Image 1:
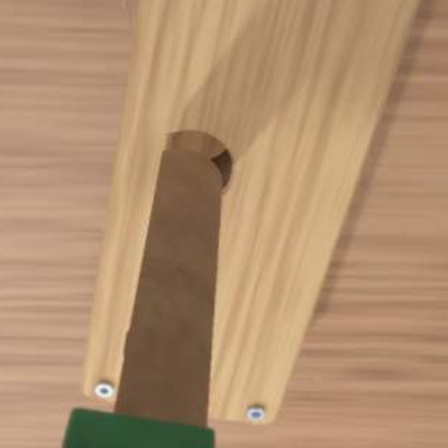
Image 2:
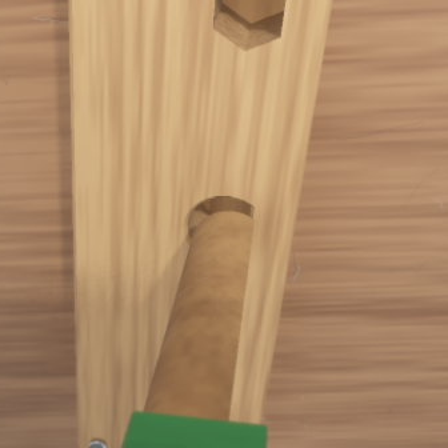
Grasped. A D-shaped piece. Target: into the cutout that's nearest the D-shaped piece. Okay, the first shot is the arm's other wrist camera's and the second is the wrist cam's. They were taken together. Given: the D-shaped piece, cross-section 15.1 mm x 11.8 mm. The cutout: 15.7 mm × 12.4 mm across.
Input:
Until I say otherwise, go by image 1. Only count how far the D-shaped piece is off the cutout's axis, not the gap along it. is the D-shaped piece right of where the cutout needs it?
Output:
no
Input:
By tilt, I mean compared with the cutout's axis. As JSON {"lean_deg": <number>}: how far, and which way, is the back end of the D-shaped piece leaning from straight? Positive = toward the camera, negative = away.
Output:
{"lean_deg": -5}
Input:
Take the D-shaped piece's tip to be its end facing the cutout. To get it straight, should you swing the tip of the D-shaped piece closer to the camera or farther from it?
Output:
farther
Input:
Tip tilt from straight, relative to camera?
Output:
5° toward the camera.
